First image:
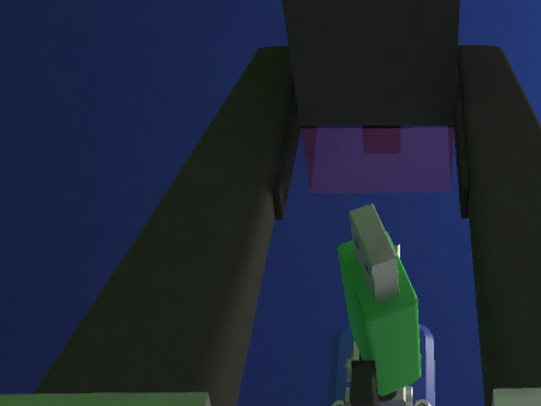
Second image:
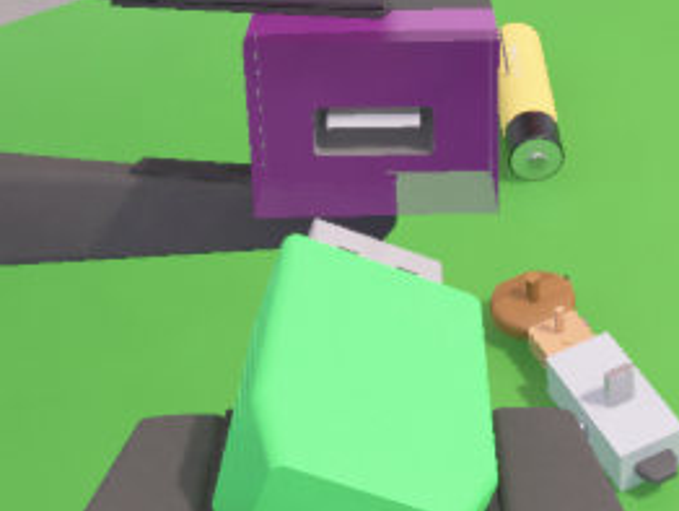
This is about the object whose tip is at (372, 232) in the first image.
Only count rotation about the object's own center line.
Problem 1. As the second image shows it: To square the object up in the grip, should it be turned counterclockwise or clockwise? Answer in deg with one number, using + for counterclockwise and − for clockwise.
21
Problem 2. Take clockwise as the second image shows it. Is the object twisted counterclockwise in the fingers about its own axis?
no
